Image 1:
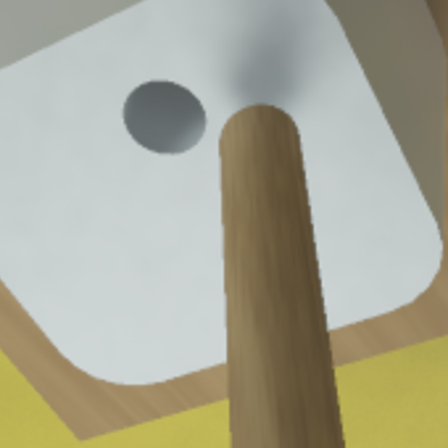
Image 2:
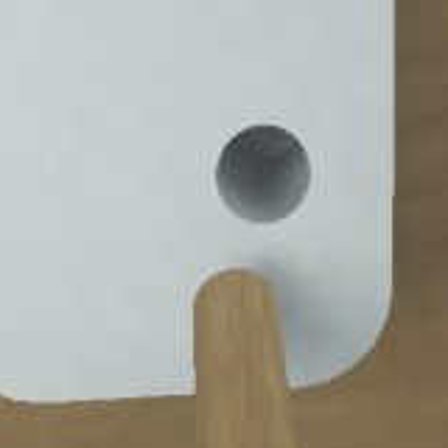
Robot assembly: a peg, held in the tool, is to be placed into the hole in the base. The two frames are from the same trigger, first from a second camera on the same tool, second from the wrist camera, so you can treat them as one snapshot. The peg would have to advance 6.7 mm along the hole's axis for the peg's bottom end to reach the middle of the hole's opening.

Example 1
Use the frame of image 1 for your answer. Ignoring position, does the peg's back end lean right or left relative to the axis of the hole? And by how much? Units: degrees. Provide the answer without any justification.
right, 7°

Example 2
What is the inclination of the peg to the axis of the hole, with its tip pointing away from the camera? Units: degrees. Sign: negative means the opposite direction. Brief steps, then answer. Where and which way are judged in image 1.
Tip at [259, 143]
30 mm back along its center line: [275, 313]
If it were straight, that would be at [220, 348]
The difference has a component of 42.8 px towards the camera
At about 8.92 px/mm, that's 42.8 / 8.92 = 4.8 mm
Its back end leans asin(4.8 / 30) = 9° that way, so its tip points away from the camera
So: 9

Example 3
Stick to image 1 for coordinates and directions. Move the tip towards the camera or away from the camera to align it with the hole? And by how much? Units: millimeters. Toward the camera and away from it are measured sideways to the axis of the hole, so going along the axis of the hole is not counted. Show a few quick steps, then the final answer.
Tip at [259, 143], hole at [164, 118]
Gap along the axis ≈ 6.7 mm
Pushed straight in, it lands at [266, 105]
Its miss has a component of 37.5 px towards the camera
Scale that way ≈ 8.33 px/mm
Offset = 37.5 / 8.33 = 4.5 mm
So: away, 4.5 mm

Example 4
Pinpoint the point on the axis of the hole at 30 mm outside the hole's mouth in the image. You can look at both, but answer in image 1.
[111, 306]

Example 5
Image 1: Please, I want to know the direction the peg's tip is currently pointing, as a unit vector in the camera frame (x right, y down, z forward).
[0.00, -0.68, 0.73]

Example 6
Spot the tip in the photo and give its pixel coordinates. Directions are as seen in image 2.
[235, 308]

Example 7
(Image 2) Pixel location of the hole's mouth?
[263, 175]

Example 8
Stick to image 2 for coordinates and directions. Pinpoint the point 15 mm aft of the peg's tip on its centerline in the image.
[241, 390]

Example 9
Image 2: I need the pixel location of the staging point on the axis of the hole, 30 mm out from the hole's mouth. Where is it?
[261, 256]

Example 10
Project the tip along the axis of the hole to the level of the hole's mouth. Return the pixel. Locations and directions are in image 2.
[236, 289]
